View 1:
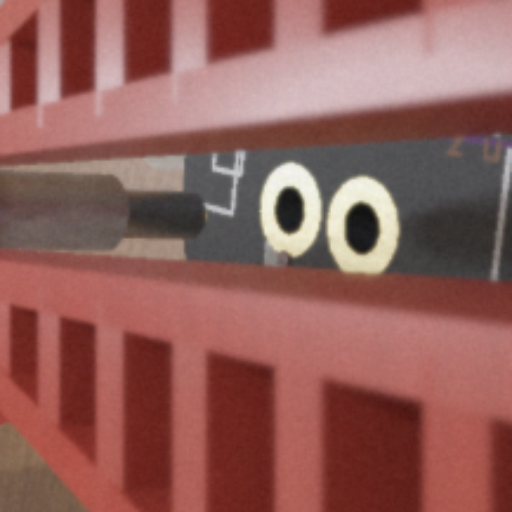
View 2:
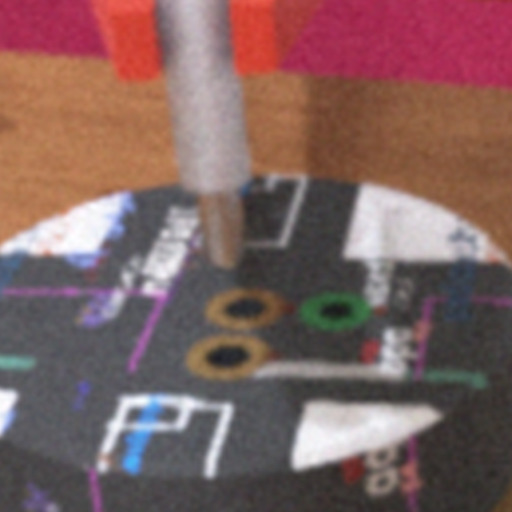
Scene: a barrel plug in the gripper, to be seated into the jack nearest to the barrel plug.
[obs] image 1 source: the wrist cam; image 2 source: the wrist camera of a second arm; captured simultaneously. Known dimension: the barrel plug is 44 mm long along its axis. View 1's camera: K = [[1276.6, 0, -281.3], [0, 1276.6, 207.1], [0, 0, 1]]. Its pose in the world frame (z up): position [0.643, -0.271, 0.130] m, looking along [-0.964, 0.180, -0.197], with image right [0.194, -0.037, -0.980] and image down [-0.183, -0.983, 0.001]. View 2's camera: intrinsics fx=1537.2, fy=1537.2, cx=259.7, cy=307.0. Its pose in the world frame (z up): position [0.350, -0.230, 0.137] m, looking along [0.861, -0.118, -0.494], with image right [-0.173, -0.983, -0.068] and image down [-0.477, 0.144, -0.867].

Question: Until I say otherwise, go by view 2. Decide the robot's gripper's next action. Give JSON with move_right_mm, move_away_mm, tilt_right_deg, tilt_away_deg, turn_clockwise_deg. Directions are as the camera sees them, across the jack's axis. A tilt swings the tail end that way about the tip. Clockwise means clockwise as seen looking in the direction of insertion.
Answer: {"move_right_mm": -0.7, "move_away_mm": -1.6, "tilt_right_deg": 2, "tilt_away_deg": -1, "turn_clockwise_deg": 0}
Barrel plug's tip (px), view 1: (197, 215)
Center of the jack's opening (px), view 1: (290, 210)
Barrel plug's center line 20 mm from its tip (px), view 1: (32, 210)
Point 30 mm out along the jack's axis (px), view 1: (47, 210)
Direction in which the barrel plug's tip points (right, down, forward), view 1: [0.98, 0.03, 0.22]
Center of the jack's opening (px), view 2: (228, 356)
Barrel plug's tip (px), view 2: (225, 260)
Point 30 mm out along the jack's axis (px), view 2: (208, 136)
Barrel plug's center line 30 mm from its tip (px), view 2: (196, 24)
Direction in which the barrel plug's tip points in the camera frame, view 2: [0.10, 0.88, 0.47]
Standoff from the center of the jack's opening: 13 mm
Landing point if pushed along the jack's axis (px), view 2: (233, 350)
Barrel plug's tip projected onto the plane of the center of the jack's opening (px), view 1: (299, 215)
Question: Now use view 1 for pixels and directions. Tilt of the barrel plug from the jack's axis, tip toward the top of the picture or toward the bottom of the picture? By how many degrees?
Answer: Down, 2°
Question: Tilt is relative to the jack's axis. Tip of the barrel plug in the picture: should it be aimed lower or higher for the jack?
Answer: higher
